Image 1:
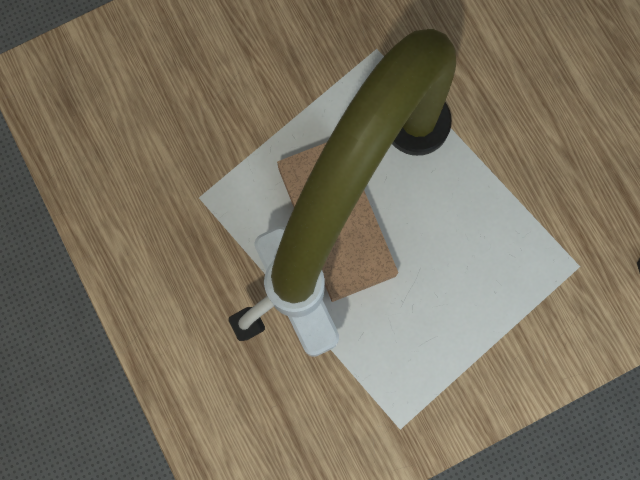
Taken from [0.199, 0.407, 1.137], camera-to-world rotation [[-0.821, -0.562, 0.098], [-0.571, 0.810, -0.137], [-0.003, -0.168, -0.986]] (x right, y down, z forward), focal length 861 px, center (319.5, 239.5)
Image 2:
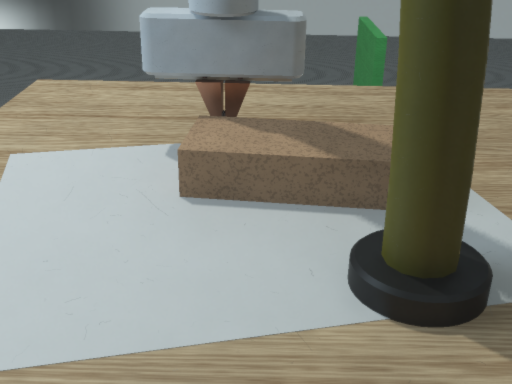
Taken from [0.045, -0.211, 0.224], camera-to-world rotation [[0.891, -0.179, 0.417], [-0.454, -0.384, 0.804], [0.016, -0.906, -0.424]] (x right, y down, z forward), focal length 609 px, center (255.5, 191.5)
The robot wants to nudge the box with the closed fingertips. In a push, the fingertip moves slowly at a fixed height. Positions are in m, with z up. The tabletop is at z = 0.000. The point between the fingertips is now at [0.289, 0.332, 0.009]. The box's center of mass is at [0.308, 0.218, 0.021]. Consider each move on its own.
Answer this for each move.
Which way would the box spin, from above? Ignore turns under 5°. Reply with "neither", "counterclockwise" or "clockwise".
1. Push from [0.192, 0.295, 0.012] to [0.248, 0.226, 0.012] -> counterclockwise
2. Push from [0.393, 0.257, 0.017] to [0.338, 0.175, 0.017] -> clockwise
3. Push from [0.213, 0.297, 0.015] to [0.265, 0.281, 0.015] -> clockwise
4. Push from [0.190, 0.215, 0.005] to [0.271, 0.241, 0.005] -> clockwise
